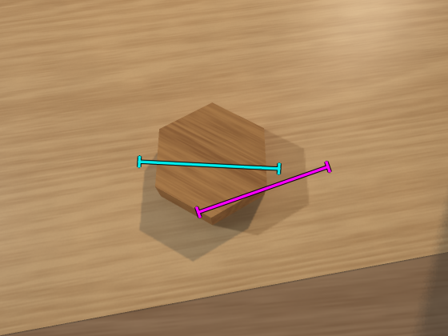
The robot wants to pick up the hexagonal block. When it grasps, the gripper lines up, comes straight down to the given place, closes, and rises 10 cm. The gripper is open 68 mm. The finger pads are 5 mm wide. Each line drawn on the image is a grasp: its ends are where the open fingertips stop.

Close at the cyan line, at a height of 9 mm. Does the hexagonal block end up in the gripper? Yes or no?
Yes
